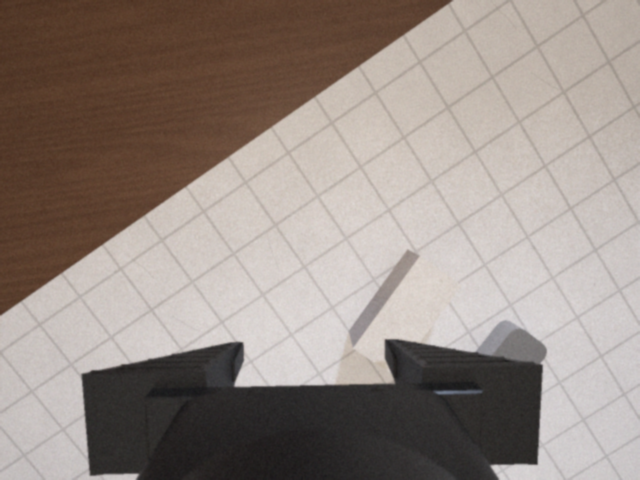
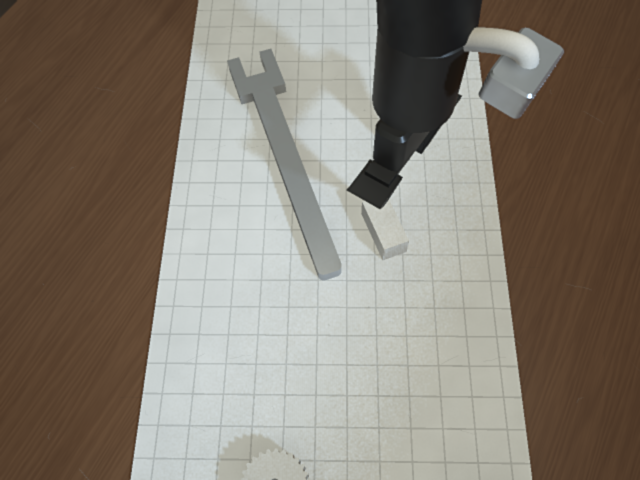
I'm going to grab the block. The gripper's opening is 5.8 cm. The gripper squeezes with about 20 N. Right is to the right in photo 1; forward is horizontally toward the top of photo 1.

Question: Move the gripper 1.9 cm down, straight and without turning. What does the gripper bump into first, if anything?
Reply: The block
